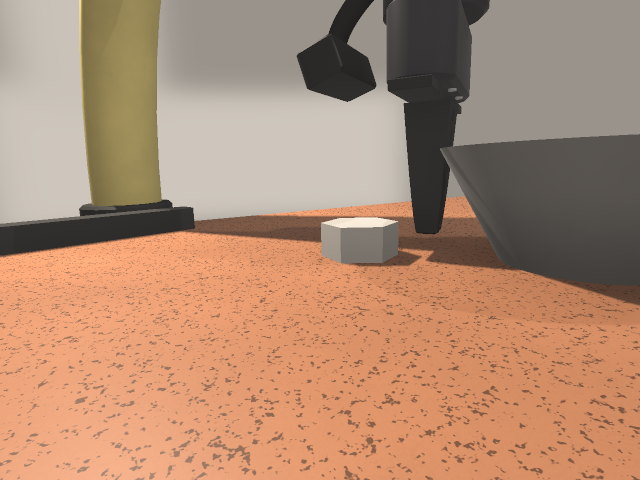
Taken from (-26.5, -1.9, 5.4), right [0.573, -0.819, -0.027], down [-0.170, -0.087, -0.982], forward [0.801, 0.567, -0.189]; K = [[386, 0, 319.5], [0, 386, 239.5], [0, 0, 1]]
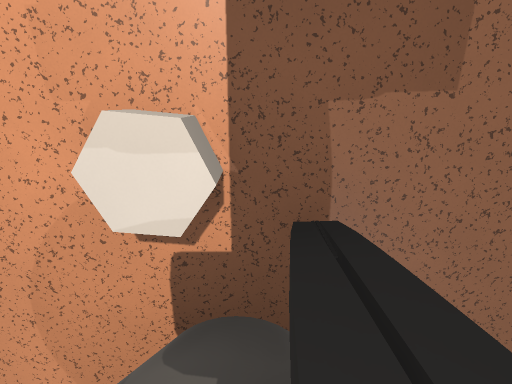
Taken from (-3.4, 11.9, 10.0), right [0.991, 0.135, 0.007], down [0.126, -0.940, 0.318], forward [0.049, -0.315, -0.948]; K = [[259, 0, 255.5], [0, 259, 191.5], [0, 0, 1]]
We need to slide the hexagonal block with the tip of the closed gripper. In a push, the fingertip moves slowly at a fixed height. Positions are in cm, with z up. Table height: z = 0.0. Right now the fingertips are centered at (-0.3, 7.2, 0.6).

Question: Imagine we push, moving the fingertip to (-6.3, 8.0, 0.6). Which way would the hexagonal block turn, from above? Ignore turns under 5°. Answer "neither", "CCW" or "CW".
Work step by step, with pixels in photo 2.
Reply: The push goes from (313, 235) to (165, 199).
In photo 2, it goes mostly left.
The center of mass is at (155, 171). Projected to the push's height, it's at (159, 168).
The push's line passes below the center of mass.
Pushing left, below the center of mass, turns it clockwise.
Answer: CW

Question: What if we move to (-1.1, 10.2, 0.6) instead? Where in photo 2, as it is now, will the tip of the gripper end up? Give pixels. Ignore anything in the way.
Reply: (310, 163)

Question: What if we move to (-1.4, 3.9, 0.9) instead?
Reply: (275, 305)

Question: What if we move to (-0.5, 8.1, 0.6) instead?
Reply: (314, 215)
